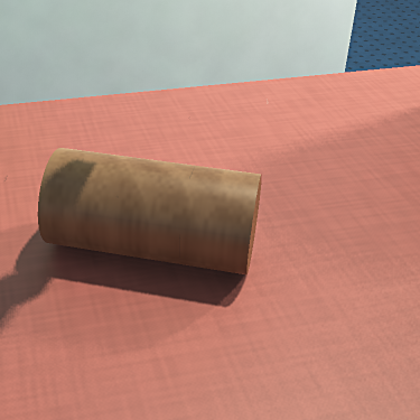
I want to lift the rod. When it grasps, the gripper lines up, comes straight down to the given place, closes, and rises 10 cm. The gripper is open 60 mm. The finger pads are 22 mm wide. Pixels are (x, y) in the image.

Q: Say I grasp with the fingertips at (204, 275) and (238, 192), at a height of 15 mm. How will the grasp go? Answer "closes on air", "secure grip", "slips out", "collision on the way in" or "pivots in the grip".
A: secure grip
